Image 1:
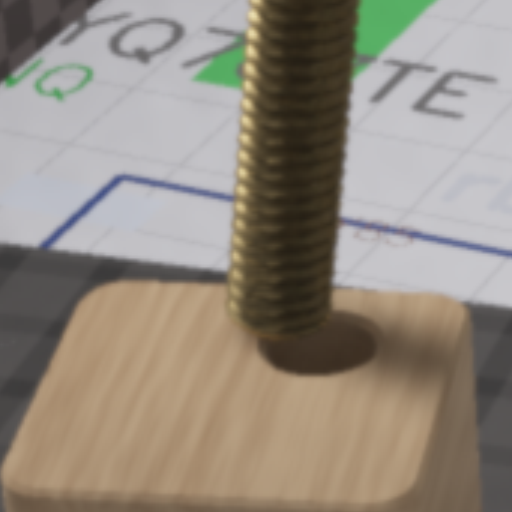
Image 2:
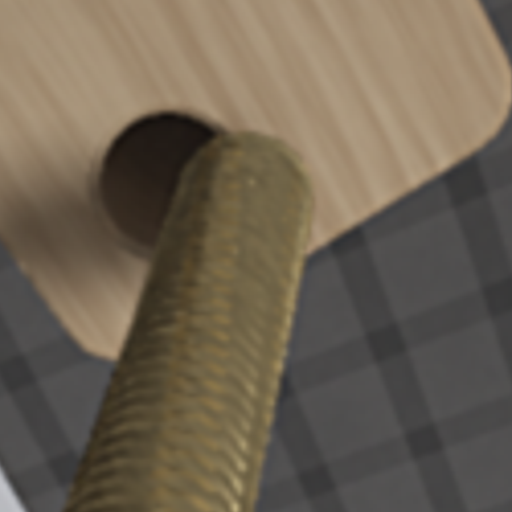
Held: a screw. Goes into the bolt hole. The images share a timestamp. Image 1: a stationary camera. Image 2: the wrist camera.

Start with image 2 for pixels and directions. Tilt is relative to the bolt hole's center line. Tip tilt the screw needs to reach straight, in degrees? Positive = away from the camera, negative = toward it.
+5°
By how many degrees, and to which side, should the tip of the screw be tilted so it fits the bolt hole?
7° to the left
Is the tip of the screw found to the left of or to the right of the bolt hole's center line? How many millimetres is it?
Right, 11.6 mm
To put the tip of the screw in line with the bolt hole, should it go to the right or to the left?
Left
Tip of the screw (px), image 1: [278, 313]
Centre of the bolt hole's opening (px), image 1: [320, 342]
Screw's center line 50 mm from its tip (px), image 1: [298, 72]
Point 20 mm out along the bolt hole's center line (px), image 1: [312, 246]
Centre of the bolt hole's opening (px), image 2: [167, 186]
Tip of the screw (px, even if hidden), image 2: [247, 196]
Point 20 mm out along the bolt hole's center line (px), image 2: [162, 236]
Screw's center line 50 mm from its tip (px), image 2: [198, 373]
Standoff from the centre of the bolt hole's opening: 1.5 mm
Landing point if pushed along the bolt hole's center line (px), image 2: [247, 192]
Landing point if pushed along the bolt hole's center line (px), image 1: [278, 320]
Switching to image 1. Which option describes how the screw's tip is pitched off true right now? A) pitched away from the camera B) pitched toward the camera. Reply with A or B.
A
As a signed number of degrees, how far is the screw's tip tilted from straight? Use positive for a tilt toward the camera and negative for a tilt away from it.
-2°
